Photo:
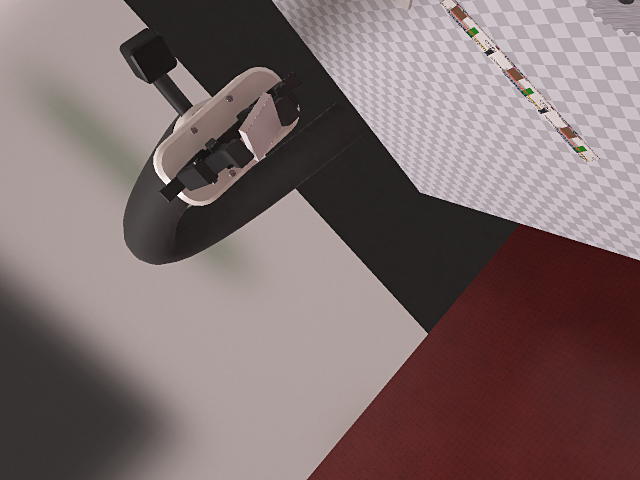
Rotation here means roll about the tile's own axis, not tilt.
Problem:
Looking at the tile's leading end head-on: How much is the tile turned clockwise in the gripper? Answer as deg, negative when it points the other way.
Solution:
-15
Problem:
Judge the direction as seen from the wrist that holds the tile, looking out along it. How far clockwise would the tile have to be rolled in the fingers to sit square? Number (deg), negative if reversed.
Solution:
-15
